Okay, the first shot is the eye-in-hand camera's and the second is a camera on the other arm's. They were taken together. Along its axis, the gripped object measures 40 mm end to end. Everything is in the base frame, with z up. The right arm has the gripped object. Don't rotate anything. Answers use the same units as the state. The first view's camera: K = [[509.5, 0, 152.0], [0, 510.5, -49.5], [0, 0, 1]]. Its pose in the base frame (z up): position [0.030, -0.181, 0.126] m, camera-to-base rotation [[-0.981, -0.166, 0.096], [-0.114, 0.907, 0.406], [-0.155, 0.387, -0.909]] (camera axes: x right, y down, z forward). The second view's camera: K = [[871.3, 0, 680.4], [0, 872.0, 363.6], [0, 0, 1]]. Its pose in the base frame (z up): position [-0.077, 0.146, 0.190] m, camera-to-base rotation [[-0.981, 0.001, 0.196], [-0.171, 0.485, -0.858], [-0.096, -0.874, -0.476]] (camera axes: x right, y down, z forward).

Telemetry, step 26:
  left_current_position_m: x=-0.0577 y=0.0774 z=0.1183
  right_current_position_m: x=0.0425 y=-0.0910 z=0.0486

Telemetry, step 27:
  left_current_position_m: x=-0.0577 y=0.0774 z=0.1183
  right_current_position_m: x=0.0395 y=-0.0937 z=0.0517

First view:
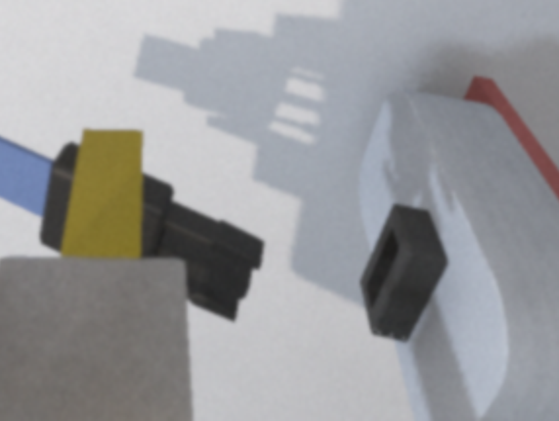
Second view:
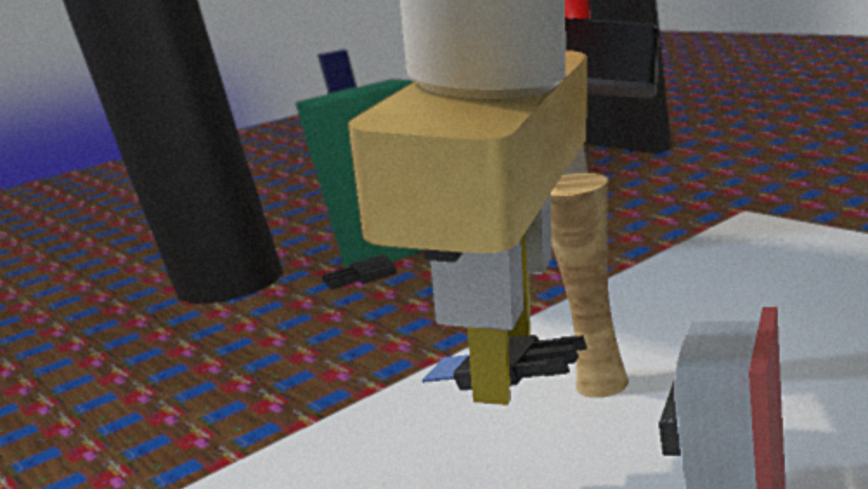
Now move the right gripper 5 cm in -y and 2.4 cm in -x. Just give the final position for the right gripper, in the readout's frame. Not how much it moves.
x=0.0155 y=-0.1437 z=0.0517
